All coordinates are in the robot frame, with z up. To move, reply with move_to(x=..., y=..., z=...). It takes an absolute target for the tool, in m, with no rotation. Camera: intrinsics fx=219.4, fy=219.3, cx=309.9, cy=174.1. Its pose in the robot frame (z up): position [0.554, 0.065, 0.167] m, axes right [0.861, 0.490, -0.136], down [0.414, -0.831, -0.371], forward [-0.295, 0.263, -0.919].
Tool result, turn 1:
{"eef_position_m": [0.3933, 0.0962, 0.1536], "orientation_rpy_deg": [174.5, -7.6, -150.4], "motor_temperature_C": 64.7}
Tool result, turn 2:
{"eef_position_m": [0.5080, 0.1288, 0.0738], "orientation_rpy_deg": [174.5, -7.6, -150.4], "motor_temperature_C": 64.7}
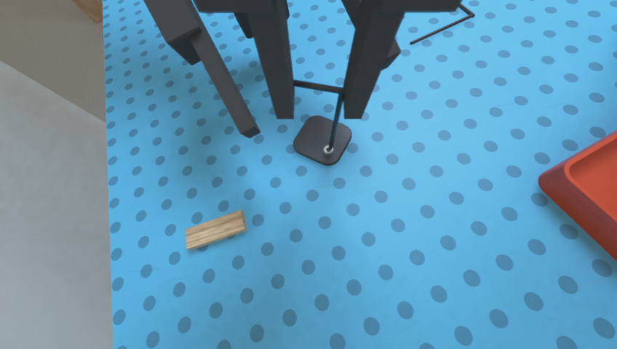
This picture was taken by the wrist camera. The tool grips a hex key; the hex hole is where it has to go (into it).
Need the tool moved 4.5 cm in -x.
move_to(x=0.4630, y=0.1288, z=0.0738)
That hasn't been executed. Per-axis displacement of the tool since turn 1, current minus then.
[0.1147, 0.0326, -0.0798]
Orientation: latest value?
[174.5, -7.6, -150.4]
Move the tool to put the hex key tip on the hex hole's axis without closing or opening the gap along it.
move_to(x=0.5064, y=0.1283, z=0.0738)
